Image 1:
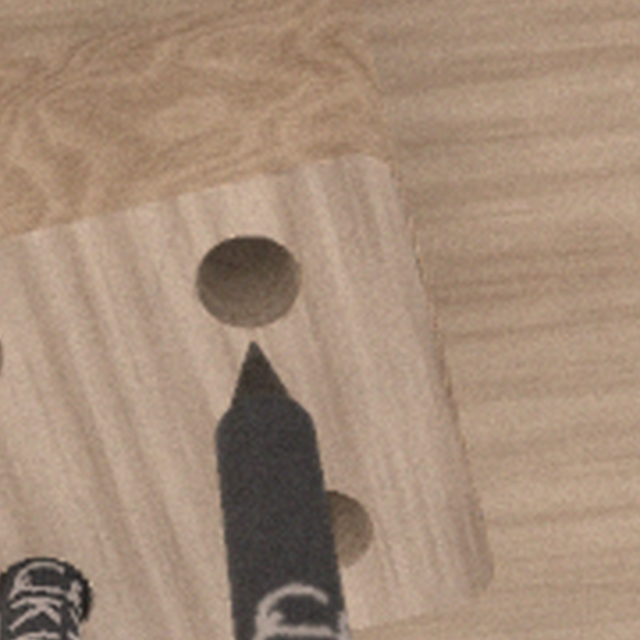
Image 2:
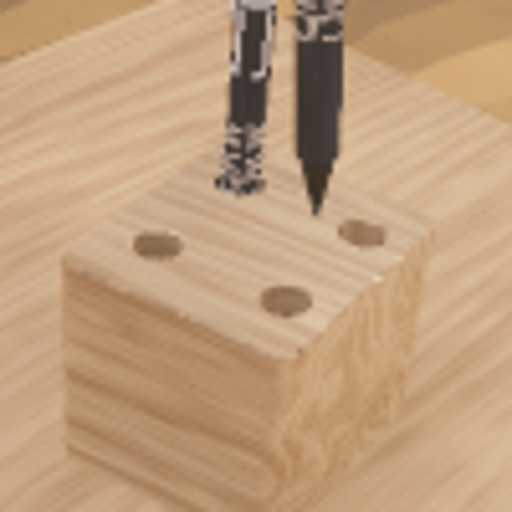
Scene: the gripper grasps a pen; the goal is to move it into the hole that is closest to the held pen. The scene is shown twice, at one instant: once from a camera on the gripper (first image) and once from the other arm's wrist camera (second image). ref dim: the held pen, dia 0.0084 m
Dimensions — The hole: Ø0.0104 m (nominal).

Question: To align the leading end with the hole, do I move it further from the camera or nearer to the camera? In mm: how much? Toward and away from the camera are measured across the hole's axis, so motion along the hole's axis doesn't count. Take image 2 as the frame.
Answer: Further, 3.4 mm
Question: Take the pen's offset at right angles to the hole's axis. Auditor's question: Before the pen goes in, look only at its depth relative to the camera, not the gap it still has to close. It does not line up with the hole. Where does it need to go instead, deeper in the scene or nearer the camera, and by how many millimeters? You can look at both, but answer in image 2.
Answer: Deeper in the scene, 3.4 mm
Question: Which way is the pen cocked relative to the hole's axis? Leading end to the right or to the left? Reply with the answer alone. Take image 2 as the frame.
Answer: Right
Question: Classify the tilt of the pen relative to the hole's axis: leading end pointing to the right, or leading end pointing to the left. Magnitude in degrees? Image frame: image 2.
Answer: Right, 5.1 degrees
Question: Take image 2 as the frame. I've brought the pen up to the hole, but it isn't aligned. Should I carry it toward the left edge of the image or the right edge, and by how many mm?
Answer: The left edge, 3.9 mm
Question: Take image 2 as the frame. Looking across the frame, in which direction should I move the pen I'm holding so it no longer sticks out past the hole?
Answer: To the left.
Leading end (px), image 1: (253, 345)
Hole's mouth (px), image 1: (248, 284)
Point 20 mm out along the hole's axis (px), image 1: (254, 384)
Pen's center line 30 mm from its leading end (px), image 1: (282, 563)
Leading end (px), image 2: (316, 217)
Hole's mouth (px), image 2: (285, 299)
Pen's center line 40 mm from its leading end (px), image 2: (319, 19)
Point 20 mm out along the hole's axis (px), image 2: (295, 214)
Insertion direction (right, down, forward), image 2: [-0.10, 0.70, 0.70]
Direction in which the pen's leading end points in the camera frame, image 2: [-0.01, 0.73, 0.69]
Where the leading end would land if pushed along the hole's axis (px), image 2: (304, 312)
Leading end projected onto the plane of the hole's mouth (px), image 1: (246, 236)
